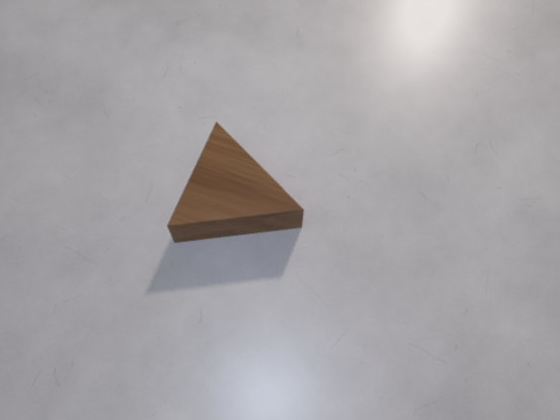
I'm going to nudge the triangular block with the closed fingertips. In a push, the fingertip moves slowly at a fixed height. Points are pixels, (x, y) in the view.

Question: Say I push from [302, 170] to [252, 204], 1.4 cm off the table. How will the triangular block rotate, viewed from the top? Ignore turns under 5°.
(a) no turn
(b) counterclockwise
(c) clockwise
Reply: c
